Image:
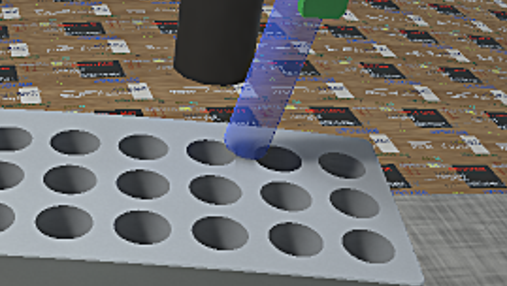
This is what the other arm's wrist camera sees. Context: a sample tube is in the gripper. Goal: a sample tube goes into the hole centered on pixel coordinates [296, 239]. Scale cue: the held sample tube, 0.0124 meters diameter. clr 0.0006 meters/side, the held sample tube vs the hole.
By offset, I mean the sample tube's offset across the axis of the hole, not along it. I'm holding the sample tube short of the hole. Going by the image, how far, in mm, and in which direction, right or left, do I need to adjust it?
17.8 mm, right
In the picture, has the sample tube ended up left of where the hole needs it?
Yes
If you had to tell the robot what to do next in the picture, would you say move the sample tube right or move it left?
I'd say move it right.
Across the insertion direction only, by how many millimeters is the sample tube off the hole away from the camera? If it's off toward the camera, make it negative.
+36.2 mm
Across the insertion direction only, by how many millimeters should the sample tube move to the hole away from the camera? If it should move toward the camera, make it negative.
-36.2 mm
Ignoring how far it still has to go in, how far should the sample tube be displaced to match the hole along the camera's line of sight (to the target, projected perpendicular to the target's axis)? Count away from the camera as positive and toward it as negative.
-36.2 mm
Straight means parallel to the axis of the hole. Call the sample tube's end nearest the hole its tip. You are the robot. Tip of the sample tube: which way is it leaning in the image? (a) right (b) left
b
